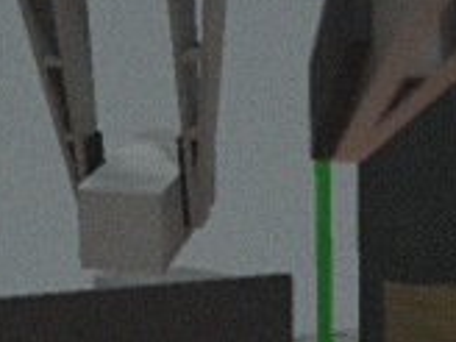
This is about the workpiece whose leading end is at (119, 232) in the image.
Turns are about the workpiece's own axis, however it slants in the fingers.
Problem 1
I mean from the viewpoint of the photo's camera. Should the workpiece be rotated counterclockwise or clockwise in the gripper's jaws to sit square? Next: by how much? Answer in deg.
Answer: 5° counterclockwise

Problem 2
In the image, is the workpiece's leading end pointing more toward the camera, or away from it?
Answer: Toward
